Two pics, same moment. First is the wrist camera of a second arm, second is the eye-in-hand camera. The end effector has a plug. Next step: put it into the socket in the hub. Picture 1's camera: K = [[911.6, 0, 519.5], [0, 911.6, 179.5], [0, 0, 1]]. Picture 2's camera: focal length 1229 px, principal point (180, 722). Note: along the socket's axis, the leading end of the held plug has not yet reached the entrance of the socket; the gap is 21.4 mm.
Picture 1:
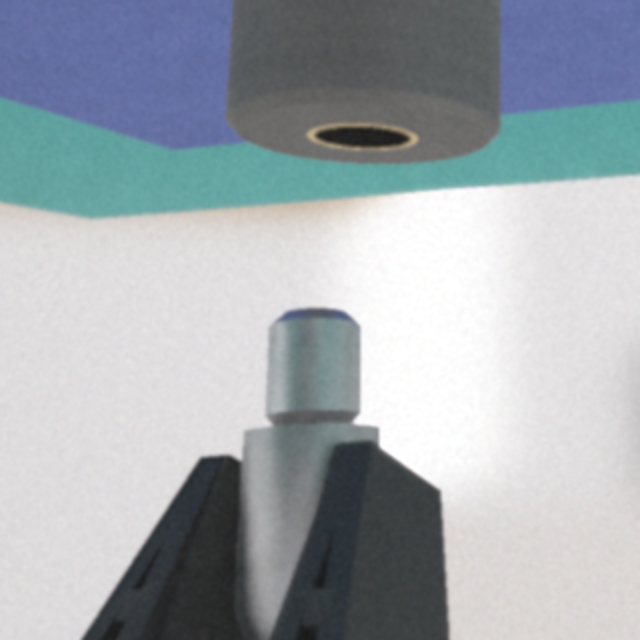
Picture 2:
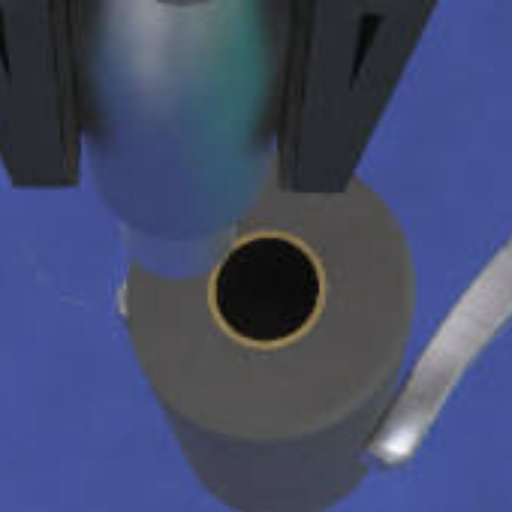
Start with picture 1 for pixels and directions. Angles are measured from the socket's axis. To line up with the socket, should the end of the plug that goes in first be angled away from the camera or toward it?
toward
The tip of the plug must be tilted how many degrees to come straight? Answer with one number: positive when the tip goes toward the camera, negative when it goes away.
+8.7°
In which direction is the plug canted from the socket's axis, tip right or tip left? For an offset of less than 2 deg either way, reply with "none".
none
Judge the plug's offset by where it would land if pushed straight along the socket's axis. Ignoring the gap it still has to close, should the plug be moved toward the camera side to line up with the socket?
Yes
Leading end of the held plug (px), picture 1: (316, 313)
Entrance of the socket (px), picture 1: (363, 137)
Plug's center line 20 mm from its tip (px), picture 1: (311, 482)
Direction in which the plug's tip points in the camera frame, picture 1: [-0.05, -0.94, 0.33]
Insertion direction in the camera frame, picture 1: [0.00, -0.98, 0.20]
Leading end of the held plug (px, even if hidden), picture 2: (178, 231)
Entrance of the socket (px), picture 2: (266, 289)
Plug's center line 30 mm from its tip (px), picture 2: (181, 29)
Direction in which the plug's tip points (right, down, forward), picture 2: [-0.01, 0.10, 1.00]
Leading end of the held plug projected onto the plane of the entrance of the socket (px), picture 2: (198, 304)
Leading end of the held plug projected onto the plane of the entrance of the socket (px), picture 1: (323, 147)
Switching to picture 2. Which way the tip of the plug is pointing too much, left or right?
It points too much to the left.
